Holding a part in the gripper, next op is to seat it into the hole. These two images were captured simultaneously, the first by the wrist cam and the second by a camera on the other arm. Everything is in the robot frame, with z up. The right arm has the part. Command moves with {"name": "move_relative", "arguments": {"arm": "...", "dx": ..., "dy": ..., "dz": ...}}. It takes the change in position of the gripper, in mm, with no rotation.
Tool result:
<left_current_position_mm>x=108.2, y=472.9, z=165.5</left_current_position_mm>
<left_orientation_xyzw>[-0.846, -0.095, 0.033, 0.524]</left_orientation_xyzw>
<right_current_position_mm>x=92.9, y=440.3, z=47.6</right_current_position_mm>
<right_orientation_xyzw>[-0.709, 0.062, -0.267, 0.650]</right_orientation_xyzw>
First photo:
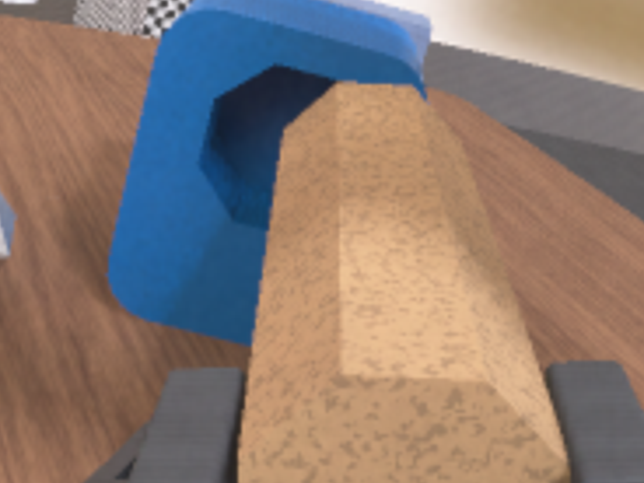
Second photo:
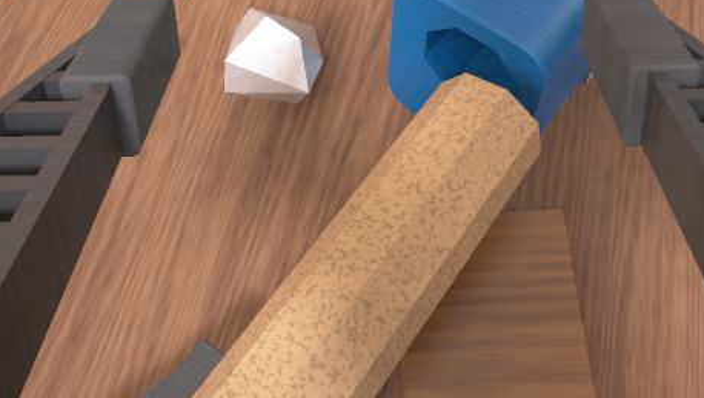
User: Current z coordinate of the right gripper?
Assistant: 47.6
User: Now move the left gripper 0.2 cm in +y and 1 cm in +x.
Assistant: {"name": "move_relative", "arguments": {"arm": "left", "dx": 10.0, "dy": 2.0, "dz": 0.0}}
